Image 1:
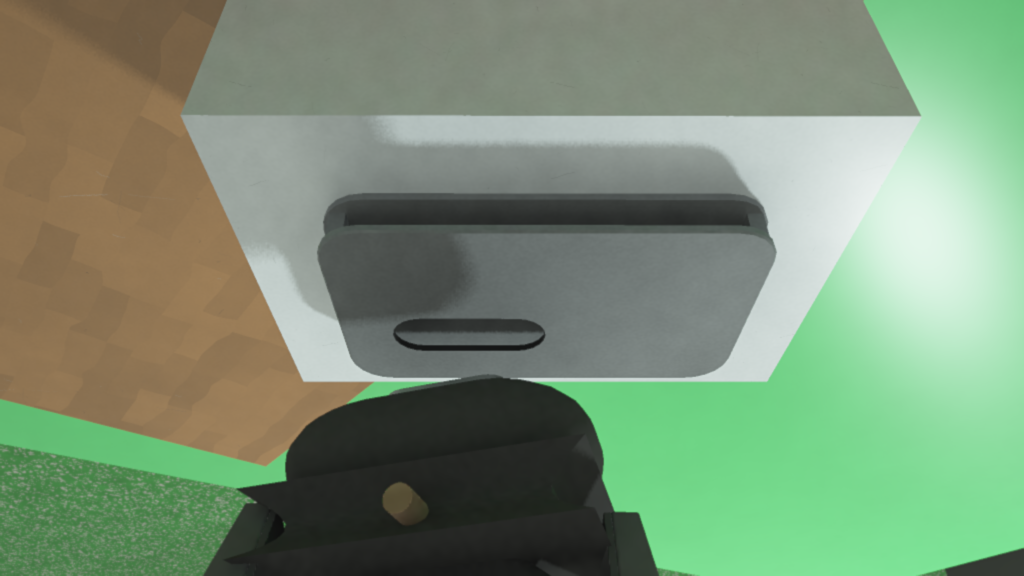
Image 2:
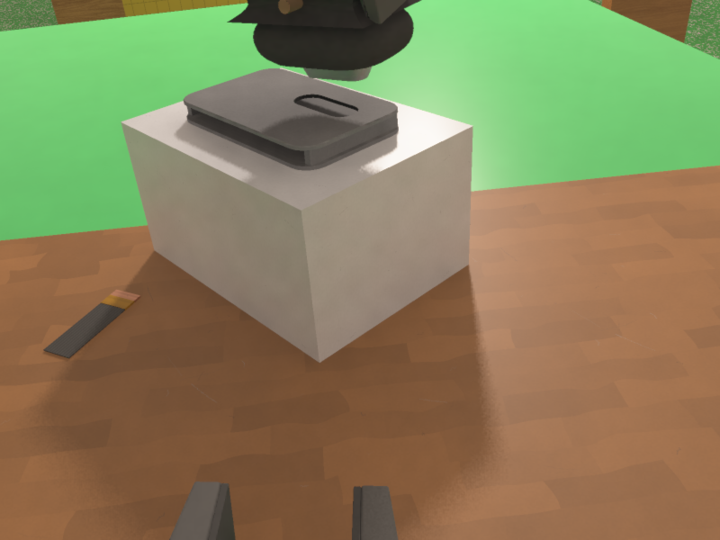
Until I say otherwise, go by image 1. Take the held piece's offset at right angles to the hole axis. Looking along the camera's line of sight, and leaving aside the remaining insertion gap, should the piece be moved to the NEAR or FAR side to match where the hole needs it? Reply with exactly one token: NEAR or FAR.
NEAR

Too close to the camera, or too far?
Too far.

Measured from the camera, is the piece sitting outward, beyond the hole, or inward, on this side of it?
Outward

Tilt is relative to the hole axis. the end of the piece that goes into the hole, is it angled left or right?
left

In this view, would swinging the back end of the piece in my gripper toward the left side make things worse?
No

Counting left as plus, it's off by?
4 mm

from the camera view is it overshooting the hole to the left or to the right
to the left

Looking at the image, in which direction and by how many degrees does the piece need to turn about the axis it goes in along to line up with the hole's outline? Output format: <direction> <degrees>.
clockwise 14

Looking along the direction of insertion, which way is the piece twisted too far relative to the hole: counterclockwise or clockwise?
counterclockwise
